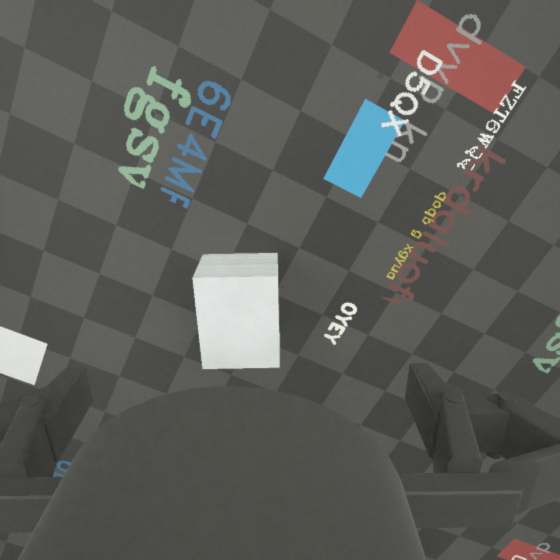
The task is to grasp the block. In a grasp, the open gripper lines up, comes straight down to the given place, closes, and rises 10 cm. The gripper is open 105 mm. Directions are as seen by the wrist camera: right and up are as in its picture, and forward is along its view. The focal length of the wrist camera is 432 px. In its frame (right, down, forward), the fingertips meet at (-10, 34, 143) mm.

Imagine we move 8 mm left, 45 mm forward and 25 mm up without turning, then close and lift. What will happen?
It's held firmly, and lifts cleanly.

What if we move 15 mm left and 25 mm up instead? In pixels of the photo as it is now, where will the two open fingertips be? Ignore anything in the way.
(43, 309) and (361, 306)

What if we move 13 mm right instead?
(129, 383) and (446, 380)

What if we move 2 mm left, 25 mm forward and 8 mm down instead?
(112, 388) and (382, 386)

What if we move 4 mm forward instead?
(94, 381) and (403, 378)
